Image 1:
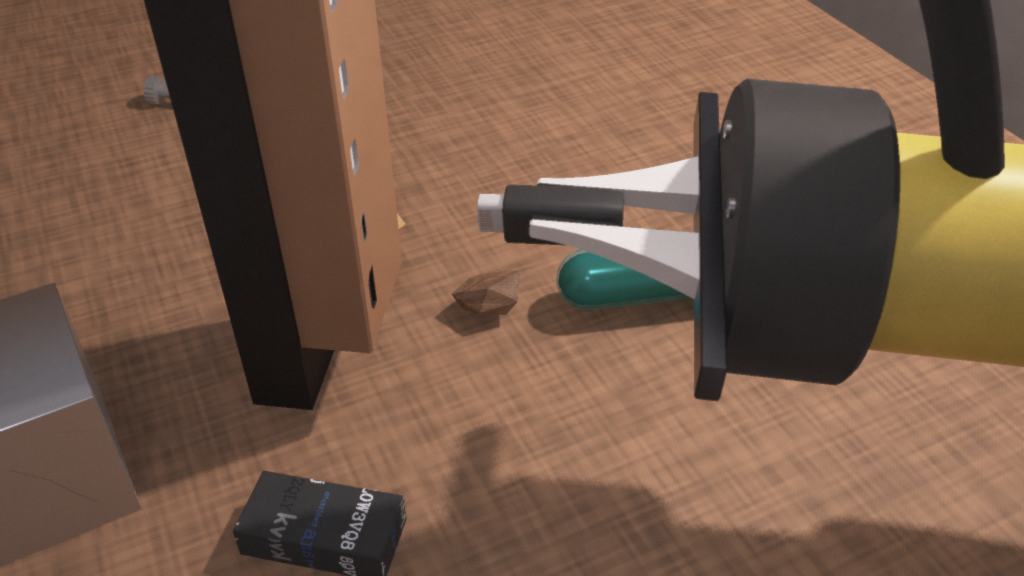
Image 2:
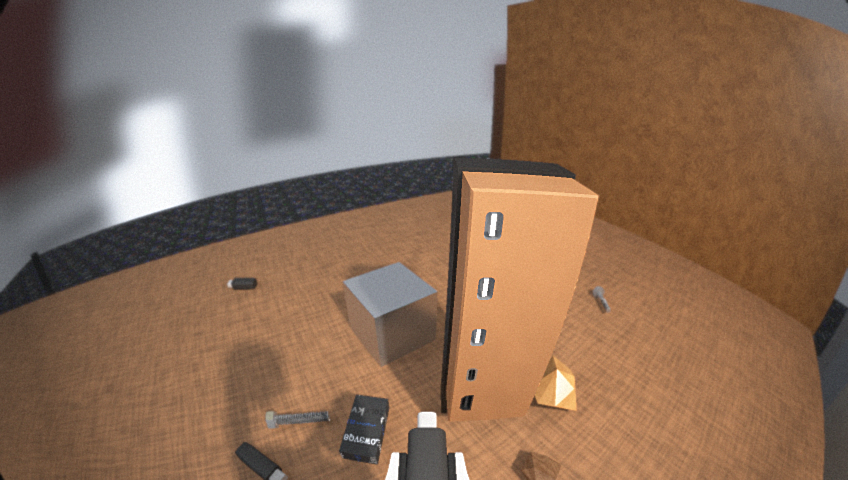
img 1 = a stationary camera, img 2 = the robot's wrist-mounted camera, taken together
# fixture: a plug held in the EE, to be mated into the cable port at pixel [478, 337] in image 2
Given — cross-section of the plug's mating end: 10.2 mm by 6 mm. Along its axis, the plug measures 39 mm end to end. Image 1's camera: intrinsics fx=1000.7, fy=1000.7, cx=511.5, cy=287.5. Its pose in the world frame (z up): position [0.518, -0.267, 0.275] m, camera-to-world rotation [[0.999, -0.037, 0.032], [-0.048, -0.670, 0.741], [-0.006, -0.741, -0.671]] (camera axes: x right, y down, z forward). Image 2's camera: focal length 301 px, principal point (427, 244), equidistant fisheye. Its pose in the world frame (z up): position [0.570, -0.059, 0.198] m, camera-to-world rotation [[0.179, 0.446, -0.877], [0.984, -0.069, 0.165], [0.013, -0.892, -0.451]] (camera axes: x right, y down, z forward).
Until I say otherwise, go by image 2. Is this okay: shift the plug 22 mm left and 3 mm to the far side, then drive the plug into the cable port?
No. That move goes the wrong way. Tilt the plug's tail end 3° to the far side, pivoting on its tip. Shift the plug 22 mm right and 3 mm to the far side. Then push it straight in.
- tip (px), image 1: (479, 212)
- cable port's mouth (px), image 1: (354, 157)
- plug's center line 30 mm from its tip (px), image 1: (588, 216)
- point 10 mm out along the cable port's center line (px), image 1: (387, 159)
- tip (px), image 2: (427, 419)
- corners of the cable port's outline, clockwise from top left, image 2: (472, 329), (486, 328), (483, 345), (469, 346)
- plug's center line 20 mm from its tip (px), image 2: (427, 472)
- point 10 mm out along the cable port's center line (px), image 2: (481, 354)
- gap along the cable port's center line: 41 mm
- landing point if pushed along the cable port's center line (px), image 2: (426, 337)
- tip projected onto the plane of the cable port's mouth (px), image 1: (334, 201)
